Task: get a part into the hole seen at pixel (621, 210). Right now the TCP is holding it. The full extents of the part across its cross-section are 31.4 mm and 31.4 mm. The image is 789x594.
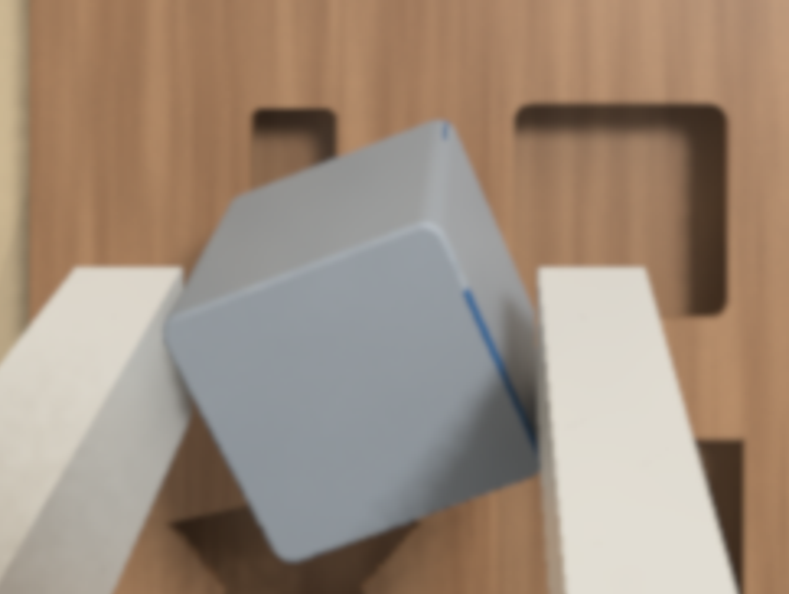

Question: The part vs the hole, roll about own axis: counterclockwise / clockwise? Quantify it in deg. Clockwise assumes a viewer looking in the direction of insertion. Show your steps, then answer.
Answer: Across its leading end, its midline runs from [278, 302] to [491, 221]
Matched to the hole, that would run from [267, 262] to [500, 262]
So it's rolled about 22° counterclockwise
Answer: 22° counterclockwise
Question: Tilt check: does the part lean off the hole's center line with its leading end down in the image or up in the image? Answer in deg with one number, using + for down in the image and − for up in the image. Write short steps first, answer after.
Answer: Leading end at [384, 262]
30 mm back along its center line: [359, 382]
If it were straight, that would be at [359, 306]
The difference has a component of 78.2 px down in the image
At about 9.45 px/mm, that's 78.2 / 9.45 = 8.3 mm
Its tail end leans asin(8.3 / 30) = 16° that way, so its leading end points up in the image
Answer: -16
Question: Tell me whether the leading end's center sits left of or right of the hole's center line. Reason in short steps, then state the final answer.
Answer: Leading end at [384, 262], hole at [621, 210]
Gap along the axis ≈ 23.0 mm
Pushed straight in, it lands at [397, 239]
Its miss has a component of 223.7 px left
Scale that way ≈ 6.67 px/mm
Offset = 223.7 / 6.67 = 33.5 mm
Answer: Left
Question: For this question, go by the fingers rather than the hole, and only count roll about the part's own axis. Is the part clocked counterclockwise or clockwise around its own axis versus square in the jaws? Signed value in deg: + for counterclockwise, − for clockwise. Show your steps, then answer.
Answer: Across its leading end, its midline runs from [278, 302] to [491, 221]
Square in the fingers, that would run from [267, 262] to [500, 262]
So it's rolled about 22° counterclockwise
Answer: +22
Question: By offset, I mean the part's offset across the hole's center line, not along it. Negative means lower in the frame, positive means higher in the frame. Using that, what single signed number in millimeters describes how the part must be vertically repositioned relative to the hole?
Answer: +4.2 mm
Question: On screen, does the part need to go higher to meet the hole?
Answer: Yes
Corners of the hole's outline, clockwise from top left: [513, 103], [728, 103], [728, 318], [513, 318]
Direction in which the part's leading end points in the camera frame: [0.00, -0.27, 0.96]
